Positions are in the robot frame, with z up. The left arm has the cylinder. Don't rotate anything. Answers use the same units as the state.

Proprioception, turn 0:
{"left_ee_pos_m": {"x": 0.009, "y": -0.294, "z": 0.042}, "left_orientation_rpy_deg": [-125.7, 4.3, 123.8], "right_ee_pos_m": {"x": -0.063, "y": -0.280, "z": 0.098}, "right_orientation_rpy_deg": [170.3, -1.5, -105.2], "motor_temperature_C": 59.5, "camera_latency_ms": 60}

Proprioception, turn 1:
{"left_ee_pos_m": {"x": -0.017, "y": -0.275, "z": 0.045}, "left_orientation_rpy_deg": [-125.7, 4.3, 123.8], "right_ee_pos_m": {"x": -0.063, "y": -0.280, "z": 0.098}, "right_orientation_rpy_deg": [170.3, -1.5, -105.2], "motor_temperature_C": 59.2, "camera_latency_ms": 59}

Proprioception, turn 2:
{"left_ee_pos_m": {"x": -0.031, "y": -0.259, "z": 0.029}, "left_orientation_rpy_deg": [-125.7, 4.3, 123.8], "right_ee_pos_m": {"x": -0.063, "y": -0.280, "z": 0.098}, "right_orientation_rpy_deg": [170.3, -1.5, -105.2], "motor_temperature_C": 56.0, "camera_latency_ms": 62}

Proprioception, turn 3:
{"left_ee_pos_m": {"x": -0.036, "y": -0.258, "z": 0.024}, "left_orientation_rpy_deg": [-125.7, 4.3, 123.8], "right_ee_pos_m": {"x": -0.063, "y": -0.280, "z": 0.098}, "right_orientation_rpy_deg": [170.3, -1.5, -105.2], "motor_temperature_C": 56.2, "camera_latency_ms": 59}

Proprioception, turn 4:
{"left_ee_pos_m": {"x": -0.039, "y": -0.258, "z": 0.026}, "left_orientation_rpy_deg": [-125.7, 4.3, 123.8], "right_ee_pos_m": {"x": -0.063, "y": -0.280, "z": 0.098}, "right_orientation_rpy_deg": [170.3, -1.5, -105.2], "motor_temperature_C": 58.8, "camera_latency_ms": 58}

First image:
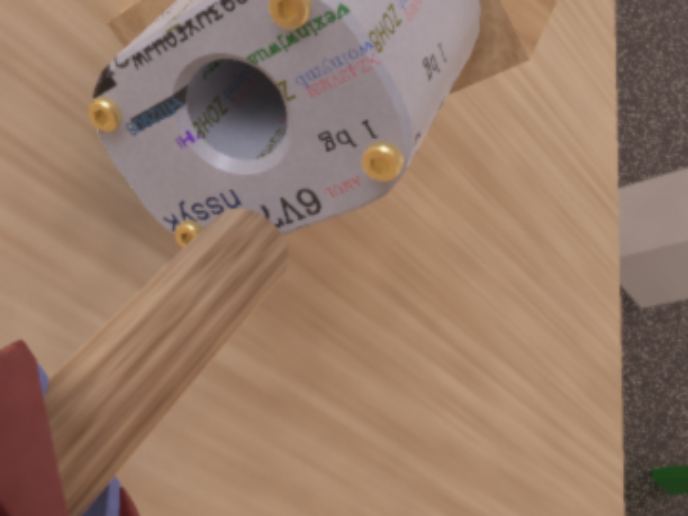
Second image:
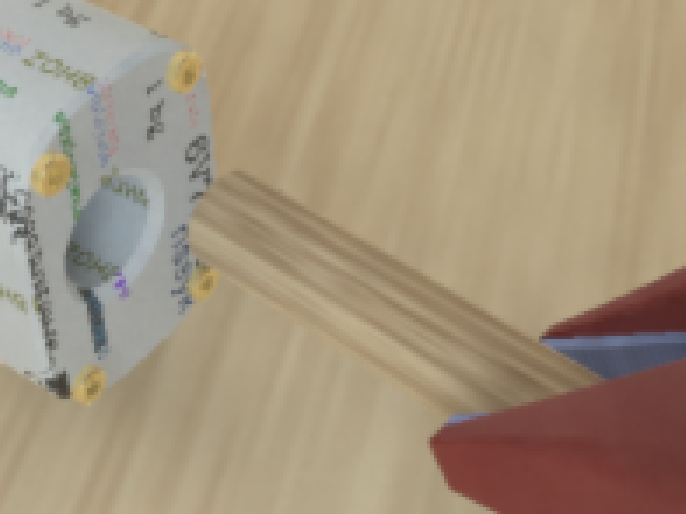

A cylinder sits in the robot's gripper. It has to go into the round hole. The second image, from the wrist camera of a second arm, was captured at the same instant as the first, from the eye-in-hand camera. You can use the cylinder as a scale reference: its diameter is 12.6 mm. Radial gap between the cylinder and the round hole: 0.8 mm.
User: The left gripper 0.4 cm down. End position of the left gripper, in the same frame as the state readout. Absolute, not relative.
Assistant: {"x": -0.039, "y": -0.258, "z": 0.022}
